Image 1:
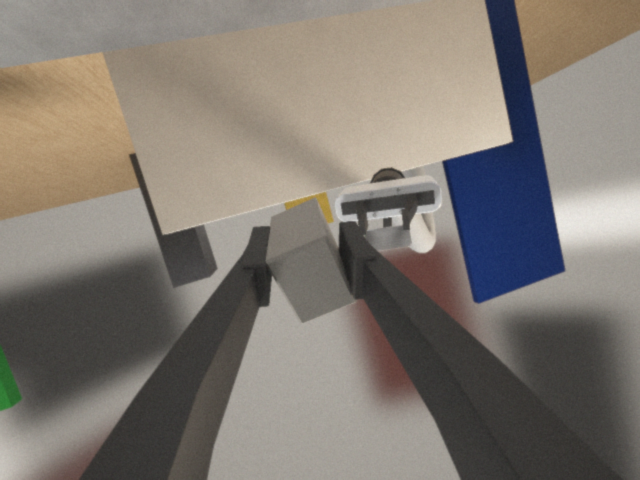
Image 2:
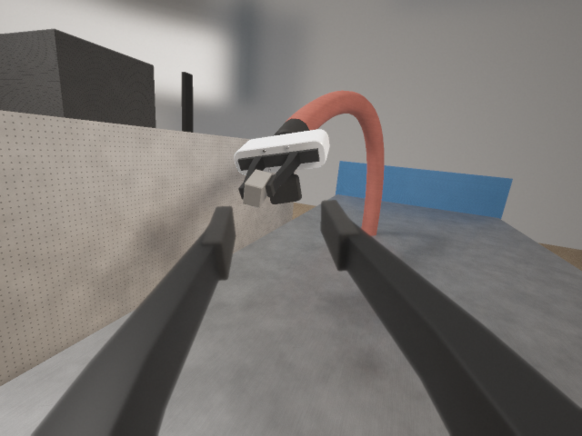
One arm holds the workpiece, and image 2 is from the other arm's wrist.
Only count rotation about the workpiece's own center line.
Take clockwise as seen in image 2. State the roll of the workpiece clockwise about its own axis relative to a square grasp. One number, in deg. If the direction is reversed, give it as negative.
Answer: 22

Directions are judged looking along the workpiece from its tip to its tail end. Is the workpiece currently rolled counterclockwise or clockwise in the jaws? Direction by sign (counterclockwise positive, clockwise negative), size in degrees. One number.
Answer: -22
